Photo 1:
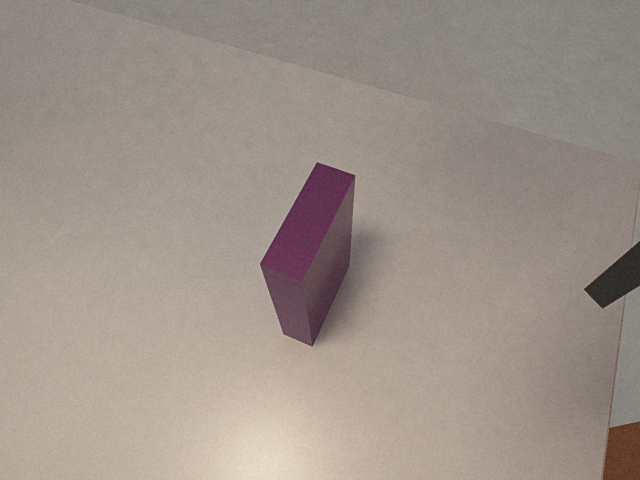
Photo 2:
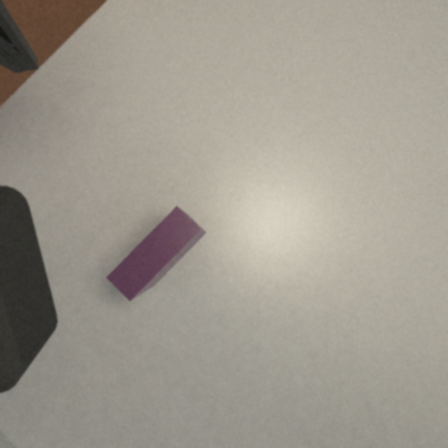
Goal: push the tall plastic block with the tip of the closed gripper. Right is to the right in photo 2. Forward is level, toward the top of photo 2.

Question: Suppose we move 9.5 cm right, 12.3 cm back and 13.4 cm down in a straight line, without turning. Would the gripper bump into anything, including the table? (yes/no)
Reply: yes
